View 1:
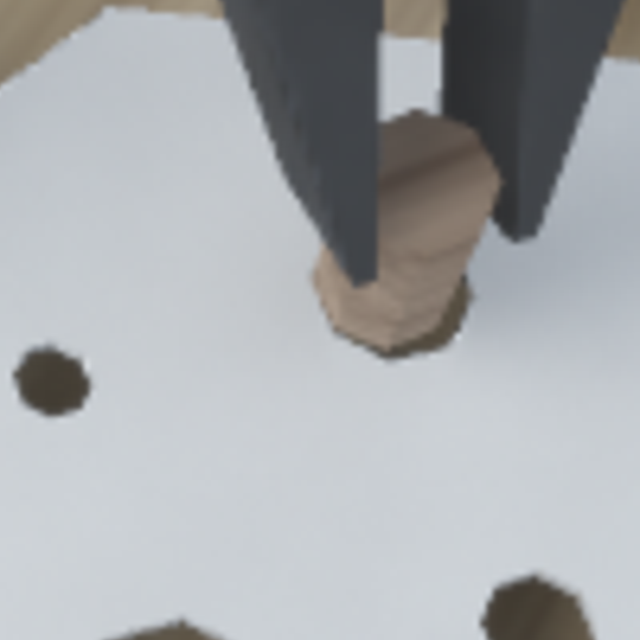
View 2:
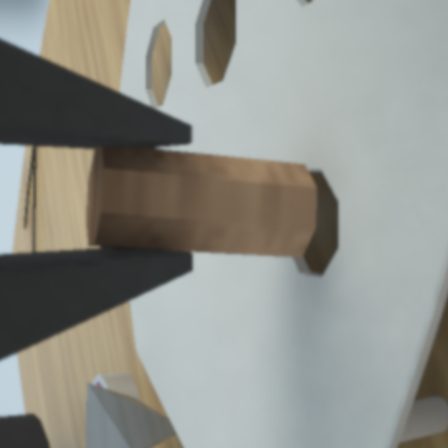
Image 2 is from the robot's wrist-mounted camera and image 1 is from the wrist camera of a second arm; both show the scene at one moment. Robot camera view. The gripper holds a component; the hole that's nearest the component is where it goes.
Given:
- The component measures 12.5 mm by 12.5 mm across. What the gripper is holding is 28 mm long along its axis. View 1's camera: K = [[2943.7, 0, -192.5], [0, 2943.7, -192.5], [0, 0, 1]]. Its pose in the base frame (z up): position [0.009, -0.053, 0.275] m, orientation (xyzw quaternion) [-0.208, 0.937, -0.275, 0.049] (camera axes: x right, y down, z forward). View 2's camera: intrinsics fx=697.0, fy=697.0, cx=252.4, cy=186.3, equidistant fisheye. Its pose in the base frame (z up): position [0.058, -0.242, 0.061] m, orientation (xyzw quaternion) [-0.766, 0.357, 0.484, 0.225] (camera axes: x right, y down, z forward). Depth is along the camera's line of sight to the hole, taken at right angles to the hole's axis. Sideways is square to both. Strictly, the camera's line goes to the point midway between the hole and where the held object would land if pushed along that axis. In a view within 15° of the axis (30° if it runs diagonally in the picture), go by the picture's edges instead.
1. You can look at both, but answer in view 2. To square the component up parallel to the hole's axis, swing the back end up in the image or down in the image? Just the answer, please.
Down

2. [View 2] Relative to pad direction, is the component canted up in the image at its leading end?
No

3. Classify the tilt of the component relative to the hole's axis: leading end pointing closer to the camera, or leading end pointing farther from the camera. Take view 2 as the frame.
Closer

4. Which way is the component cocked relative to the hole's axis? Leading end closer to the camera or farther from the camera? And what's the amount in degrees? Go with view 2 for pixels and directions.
4° closer
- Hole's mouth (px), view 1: (392, 285)
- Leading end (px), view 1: (381, 280)
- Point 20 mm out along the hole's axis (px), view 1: (434, 197)
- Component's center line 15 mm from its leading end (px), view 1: (403, 228)
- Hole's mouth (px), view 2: (310, 223)
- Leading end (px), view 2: (295, 211)
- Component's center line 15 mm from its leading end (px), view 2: (190, 203)
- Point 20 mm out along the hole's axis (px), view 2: (172, 226)
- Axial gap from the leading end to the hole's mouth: 2.3 mm
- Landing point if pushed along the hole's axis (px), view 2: (310, 211)
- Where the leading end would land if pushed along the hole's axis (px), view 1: (376, 289)

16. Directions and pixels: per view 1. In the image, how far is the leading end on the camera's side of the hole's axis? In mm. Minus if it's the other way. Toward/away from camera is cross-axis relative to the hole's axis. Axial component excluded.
1.1
